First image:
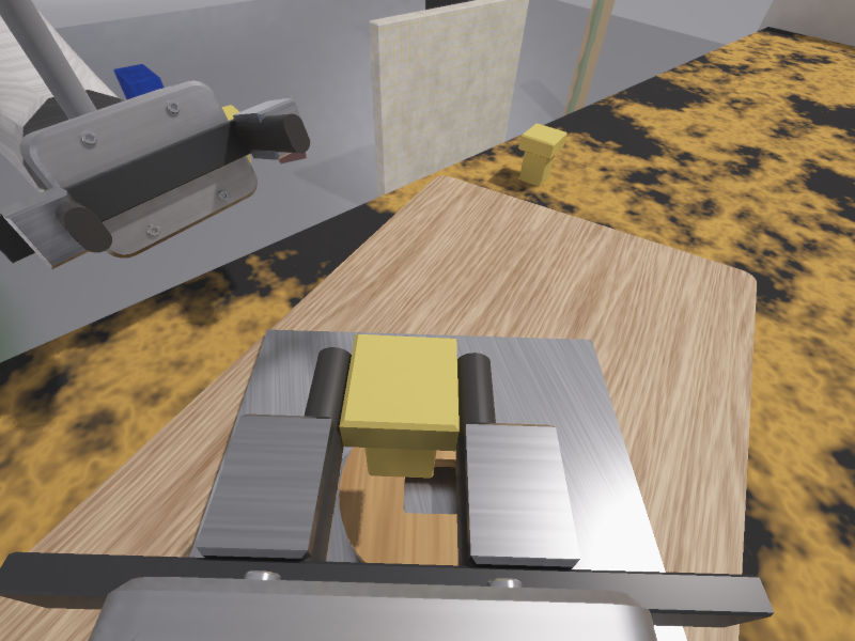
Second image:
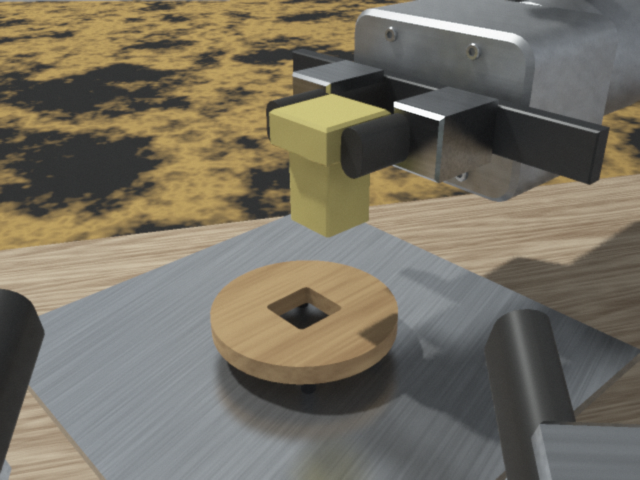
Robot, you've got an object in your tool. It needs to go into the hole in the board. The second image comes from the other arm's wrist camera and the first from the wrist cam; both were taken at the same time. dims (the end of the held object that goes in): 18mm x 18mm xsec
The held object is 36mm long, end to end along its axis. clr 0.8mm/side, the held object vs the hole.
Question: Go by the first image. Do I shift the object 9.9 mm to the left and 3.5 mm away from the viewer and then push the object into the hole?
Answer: No. That move goes the wrong way. Shift the object 9.9 mm to the right and 3.5 mm away from the viewer. Then slide it straight in.
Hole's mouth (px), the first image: (431, 485)
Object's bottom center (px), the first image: (402, 446)
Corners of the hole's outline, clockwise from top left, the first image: (405, 458), (457, 459), (460, 514), (402, 513)
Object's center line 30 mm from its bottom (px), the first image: (402, 390)
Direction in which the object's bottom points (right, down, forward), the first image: [-0.05, 0.67, 0.74]
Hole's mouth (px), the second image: (304, 307)
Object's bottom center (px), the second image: (329, 219)
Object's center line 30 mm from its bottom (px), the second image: (329, 128)
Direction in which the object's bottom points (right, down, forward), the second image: [0.02, 0.88, 0.47]
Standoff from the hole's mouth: 36.8 mm
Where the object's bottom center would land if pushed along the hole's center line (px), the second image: (330, 315)
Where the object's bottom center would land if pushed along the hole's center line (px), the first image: (403, 493)
